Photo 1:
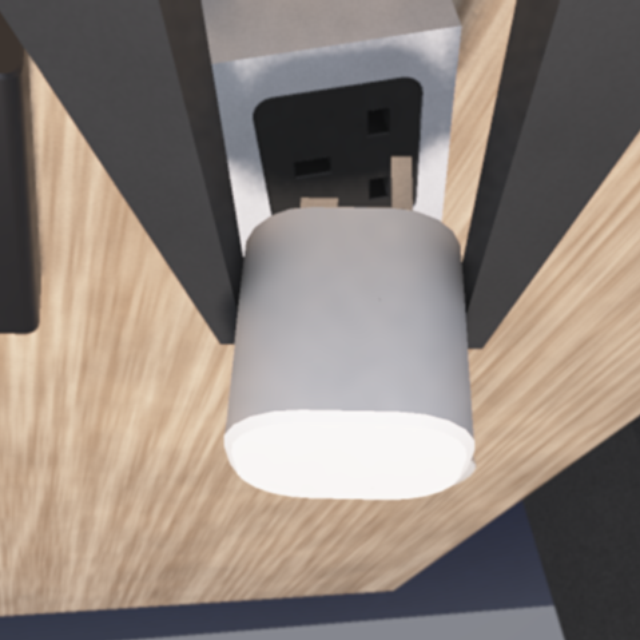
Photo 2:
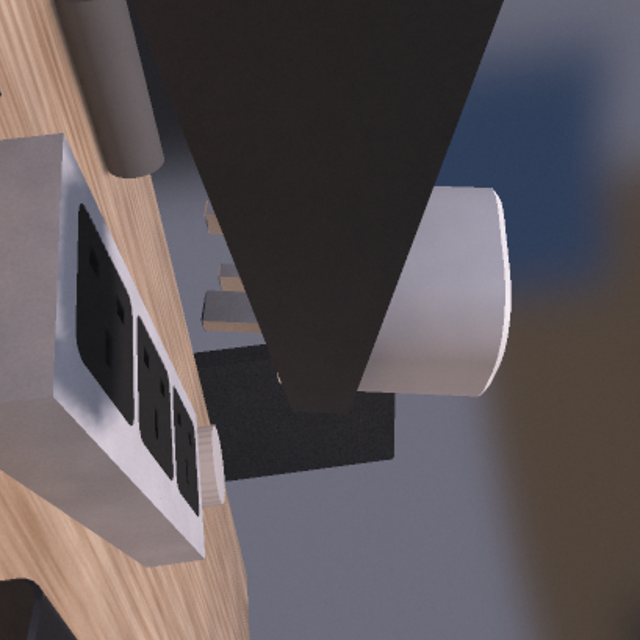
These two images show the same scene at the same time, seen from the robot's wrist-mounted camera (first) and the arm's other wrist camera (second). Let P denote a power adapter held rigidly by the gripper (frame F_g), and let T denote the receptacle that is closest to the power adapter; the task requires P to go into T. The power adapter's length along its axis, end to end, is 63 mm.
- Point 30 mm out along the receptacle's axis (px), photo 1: (362, 254)
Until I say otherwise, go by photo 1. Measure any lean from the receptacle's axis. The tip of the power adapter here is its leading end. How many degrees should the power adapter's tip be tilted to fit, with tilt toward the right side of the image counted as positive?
-11°
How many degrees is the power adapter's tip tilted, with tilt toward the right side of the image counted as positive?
11°
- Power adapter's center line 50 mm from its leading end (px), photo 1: (349, 403)
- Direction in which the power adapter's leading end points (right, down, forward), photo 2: [-1.00, -0.04, 0.03]
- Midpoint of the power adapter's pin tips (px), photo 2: (208, 282)
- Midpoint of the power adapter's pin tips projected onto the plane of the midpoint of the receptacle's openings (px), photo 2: (91, 296)
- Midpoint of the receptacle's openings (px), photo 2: (108, 321)
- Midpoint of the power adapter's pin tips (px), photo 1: (353, 203)
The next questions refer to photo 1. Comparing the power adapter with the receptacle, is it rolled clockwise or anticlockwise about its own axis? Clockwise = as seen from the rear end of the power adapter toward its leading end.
Clockwise
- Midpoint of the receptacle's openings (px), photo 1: (341, 163)
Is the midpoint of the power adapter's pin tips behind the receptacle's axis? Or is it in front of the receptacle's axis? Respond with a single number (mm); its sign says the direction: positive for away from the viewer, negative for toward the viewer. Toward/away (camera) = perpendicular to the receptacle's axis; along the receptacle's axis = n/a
-13.0
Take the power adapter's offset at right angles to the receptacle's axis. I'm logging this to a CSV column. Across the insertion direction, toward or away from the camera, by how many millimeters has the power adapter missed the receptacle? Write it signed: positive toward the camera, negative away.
13.0
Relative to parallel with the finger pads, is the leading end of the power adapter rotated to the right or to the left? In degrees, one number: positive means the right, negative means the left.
0
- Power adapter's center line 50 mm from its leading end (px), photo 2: (431, 291)
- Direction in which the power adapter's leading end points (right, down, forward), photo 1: [0.03, -0.88, 0.47]
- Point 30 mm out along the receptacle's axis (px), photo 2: (232, 306)
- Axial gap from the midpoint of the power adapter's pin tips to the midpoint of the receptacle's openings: 26.2 mm
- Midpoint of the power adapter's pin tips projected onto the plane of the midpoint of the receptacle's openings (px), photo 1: (335, 122)
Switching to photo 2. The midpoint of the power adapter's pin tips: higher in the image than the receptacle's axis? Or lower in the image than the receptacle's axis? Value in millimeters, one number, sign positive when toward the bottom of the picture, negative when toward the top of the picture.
-6.2
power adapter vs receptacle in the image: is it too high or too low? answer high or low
high
